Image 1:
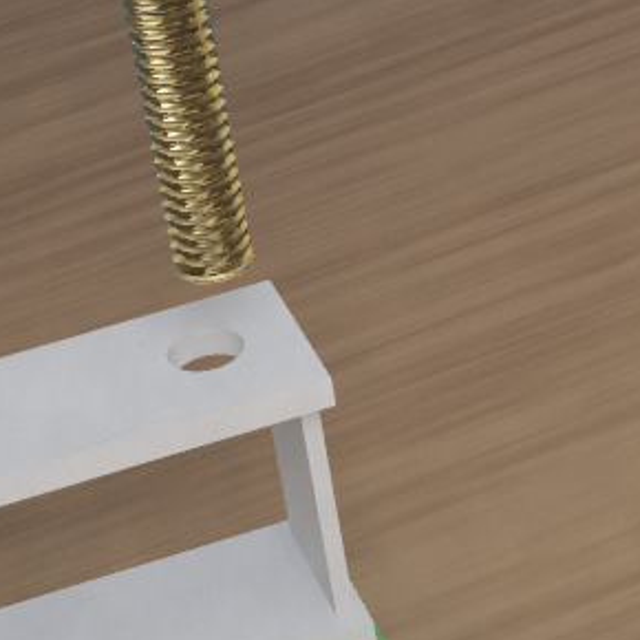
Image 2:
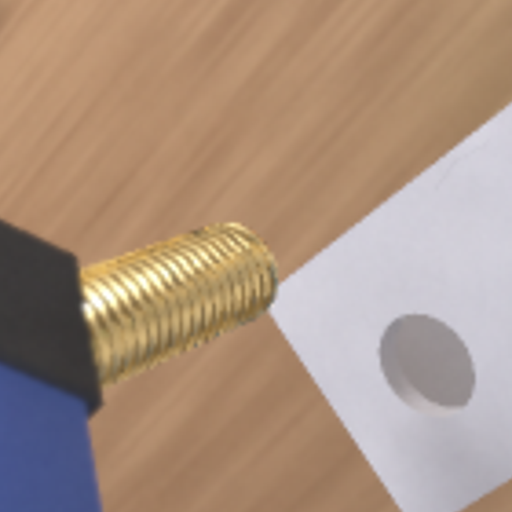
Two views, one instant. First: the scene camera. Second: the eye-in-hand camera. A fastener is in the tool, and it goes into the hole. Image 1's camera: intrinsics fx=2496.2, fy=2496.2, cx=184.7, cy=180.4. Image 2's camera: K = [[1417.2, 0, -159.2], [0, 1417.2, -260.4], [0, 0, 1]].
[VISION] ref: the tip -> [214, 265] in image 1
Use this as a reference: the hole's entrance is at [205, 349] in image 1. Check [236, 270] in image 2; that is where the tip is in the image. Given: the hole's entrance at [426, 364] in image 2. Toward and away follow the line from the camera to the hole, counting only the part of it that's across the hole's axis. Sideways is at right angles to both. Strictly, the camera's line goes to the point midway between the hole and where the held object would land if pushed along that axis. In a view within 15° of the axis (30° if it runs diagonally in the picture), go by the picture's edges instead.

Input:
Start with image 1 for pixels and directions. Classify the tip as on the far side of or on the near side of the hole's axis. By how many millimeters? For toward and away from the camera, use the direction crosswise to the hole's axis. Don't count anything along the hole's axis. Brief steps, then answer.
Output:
Image 1: tip at [214, 265], hole at [205, 349]
Image 2: tip at [236, 270], hole at [426, 364]
Let g be the gap along the axis, d the offset away from image 1's camera, and s the offset to the right in image 1
s ≈ 3.8 mm
In image 1 it looks 11.8 mm out along the axis: 0.85 g + 0.53 d = 11.8
In image 2 it looks -17.9 mm across the axis (down is positive): 1.0 d - 0.05 s = -17.9
Solving: g = 24.9 mm, d = -17.7 mm
So: near side, 17.7 mm

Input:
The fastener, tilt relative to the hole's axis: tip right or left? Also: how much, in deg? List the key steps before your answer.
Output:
Tip at [214, 265]
30 mm back along its center line: [180, 80]
If it were straight, that would be at [179, 84]
The difference has a component of 2.0 px right
At about 7.07 px/mm, that's 2.0 / 7.07 = 0.3 mm
Its tail end leans asin(0.3 / 30) = 1° that way, so its tip points left
So: left, 1 degree

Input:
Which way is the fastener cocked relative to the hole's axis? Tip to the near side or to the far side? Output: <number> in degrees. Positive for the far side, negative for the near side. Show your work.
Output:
If it were straight, the fastener would be seen about 60° from end-on
It's seen about 62° from end-on
Its tail end leans 62 - 60 = 2° to the far side, so its tip points to the near side
So: -2

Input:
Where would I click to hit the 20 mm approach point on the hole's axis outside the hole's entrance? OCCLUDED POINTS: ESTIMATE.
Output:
[183, 241]

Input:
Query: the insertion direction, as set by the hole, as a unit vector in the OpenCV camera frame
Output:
[0.17, 0.87, 0.47]

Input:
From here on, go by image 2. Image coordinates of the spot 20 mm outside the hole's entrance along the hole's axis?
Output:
[354, 398]

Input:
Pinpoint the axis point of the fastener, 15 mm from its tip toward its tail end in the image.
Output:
[171, 295]

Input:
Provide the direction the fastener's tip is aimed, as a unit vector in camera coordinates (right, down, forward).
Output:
[0.70, 0.07, 0.71]

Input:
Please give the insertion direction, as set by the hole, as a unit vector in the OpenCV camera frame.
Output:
[0.71, 0.10, 0.70]

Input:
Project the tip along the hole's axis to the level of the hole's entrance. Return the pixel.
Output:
[331, 241]

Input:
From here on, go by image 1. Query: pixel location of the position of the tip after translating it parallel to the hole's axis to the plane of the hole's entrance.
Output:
[241, 405]

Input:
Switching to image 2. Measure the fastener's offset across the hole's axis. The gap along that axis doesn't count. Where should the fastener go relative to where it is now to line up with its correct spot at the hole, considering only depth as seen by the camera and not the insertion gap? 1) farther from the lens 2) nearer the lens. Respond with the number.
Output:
2

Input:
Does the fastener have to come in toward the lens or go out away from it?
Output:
in

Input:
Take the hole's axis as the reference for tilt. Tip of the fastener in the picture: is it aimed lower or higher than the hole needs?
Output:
higher
